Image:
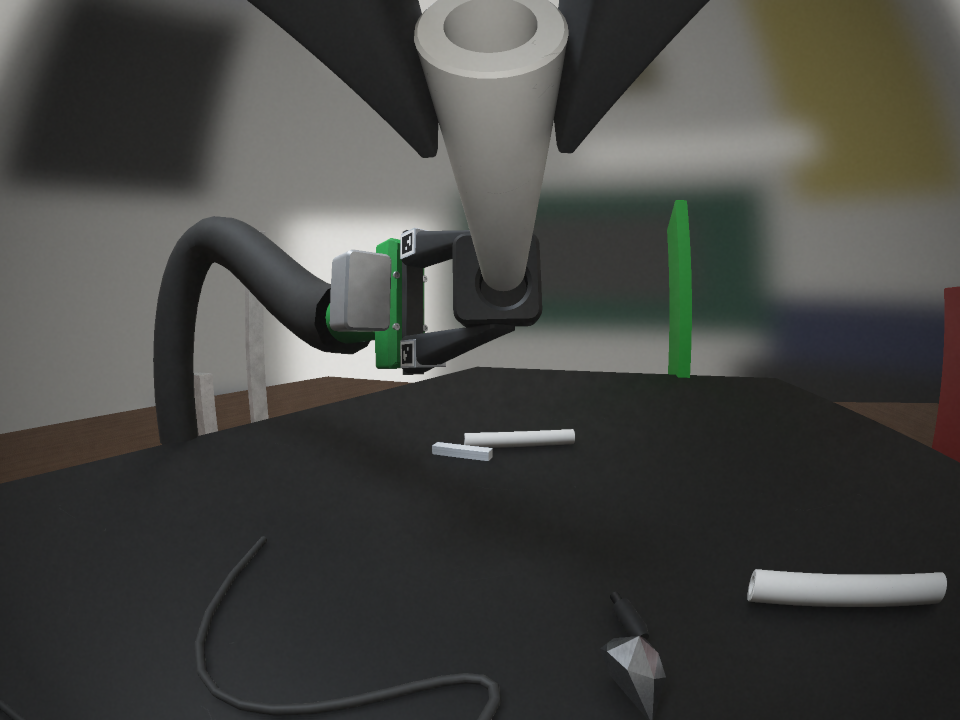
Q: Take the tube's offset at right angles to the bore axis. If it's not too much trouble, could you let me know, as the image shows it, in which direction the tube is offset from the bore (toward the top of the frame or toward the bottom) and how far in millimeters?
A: Toward the top of the frame, 3 mm

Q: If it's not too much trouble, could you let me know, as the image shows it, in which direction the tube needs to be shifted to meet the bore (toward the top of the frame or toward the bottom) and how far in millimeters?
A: Toward the bottom of the frame, 3 mm
